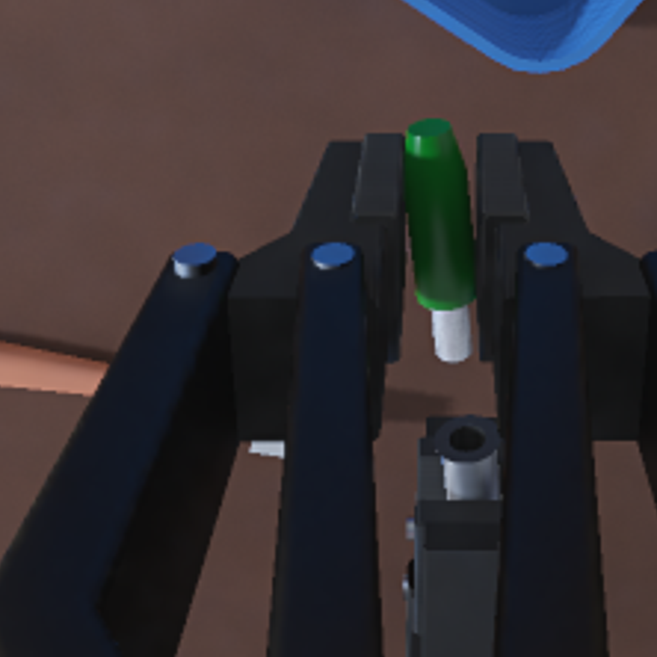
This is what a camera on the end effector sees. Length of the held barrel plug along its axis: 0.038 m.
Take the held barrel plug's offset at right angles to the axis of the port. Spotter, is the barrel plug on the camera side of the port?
Yes
